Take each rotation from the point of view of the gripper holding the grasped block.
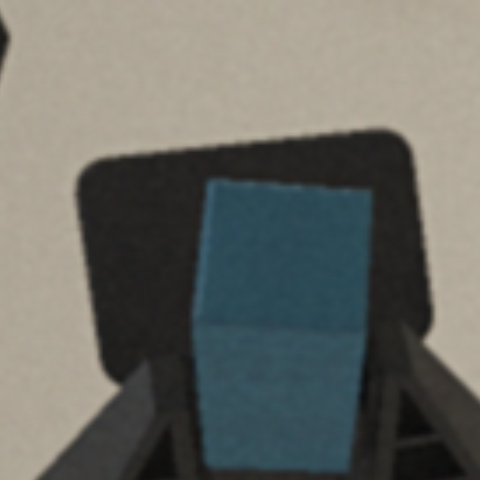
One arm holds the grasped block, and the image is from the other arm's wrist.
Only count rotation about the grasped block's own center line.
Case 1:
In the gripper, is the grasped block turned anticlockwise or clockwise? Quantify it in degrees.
anticlockwise, 13°
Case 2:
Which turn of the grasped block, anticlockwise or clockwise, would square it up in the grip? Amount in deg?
clockwise, 13°
